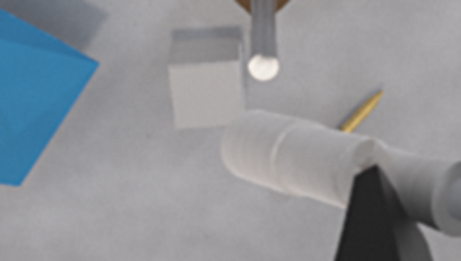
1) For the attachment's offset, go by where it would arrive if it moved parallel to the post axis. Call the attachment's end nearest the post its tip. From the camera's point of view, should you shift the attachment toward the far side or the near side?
The near side
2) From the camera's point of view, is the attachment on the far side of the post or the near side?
The far side
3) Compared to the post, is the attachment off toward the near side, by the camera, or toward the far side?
Toward the far side, 2.0 mm.
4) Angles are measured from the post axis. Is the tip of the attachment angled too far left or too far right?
Too far left
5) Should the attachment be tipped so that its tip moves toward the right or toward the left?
Its tip should move toward the right.
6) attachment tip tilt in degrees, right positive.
-28.1
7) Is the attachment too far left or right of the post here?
left
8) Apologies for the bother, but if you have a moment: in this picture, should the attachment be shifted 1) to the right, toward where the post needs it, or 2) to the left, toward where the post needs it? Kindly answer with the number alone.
1
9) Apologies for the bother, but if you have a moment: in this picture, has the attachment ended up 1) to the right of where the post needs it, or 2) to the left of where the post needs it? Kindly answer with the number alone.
2
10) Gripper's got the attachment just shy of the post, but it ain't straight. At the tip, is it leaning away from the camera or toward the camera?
Away
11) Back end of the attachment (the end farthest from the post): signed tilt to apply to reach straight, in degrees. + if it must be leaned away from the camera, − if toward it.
20.6°
